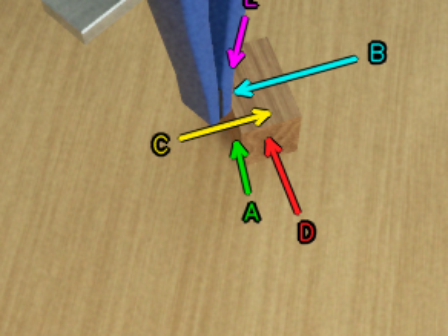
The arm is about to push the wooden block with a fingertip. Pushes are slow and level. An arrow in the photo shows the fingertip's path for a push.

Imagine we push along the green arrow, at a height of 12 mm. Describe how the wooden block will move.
It slides, and turns clockwise by about 15° (seen from above).
